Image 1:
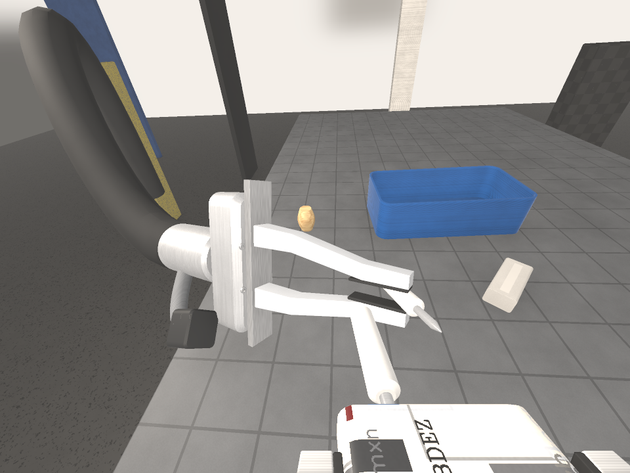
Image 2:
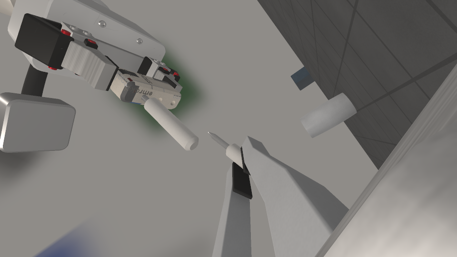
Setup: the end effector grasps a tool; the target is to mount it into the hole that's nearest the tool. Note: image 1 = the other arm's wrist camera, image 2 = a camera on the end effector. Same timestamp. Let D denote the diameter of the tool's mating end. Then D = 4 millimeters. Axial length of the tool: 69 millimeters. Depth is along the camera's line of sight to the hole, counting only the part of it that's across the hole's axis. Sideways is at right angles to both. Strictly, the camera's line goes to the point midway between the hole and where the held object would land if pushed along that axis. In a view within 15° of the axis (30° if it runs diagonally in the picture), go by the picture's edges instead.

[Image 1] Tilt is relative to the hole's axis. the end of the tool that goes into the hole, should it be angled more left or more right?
left
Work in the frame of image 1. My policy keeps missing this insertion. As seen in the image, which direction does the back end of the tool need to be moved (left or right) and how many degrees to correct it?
Right, 8 degrees
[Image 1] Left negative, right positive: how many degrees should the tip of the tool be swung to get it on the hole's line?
-8°
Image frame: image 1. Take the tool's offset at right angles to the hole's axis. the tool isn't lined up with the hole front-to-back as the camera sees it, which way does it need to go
forward, toward the camera
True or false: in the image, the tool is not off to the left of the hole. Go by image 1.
True
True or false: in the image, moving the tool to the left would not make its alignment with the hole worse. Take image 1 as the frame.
True
